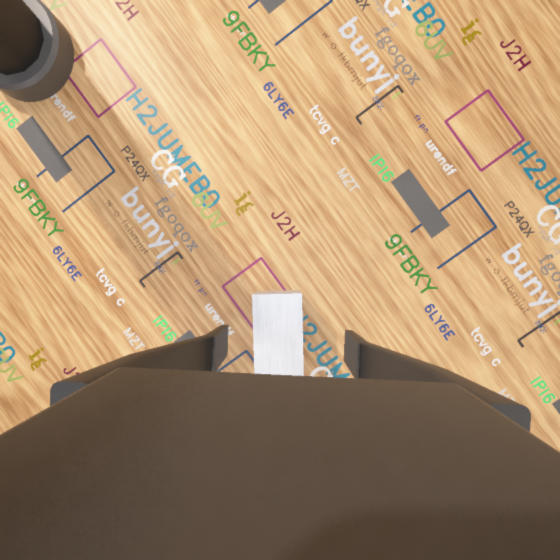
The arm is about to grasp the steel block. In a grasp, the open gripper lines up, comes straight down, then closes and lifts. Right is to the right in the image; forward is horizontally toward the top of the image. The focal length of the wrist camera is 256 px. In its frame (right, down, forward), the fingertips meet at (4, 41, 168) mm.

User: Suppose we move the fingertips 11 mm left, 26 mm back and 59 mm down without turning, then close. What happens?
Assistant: It's held firmly, and lifts cleanly.

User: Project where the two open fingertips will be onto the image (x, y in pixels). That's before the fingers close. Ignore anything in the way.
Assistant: (231, 351) and (316, 355)
